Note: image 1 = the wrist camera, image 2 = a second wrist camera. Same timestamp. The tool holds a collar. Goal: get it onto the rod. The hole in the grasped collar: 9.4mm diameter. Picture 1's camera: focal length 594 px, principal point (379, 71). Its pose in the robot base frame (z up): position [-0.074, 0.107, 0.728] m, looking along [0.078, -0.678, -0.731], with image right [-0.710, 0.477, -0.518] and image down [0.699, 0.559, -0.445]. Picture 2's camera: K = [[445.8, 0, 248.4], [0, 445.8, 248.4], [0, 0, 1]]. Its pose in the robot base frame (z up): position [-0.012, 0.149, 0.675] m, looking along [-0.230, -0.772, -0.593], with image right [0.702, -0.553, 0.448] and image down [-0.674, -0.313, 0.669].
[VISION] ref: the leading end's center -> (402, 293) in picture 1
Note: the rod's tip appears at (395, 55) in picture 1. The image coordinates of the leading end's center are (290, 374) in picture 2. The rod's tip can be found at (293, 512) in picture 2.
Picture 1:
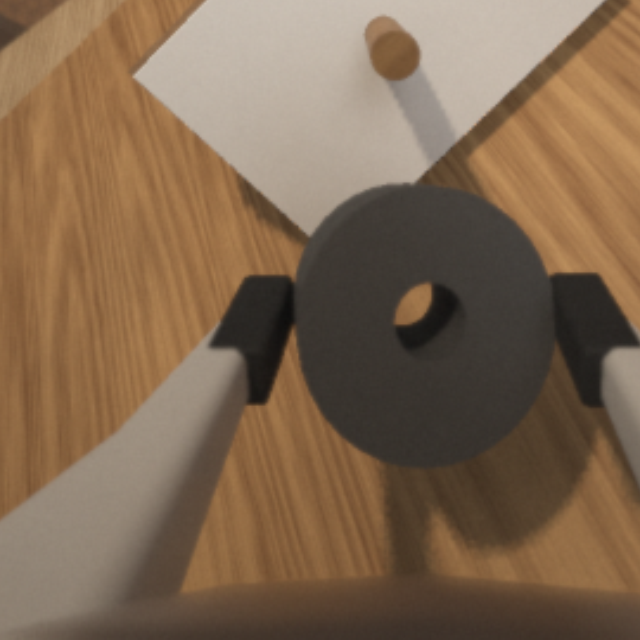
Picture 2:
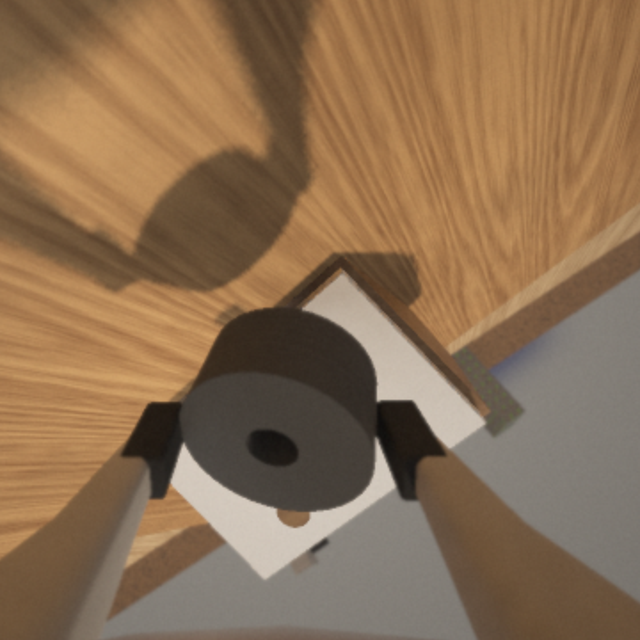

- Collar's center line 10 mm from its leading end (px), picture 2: (281, 412)
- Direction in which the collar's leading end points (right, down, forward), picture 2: [0.26, -0.47, 0.84]
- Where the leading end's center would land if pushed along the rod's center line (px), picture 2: (292, 362)
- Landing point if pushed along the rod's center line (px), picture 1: (399, 274)

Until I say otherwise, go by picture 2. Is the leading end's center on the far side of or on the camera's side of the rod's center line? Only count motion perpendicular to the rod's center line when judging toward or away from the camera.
Camera's side

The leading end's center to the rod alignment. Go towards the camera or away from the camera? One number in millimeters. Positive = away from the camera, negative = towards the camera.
36.8

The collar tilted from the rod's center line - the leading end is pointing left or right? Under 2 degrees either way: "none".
Right

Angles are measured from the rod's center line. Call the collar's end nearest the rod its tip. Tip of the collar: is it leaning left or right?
Right.

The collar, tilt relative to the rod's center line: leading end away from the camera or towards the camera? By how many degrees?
19 degrees towards

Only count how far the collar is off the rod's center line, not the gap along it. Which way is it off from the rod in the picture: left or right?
Left

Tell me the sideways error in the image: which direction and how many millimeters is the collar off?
Left, 3.6 mm
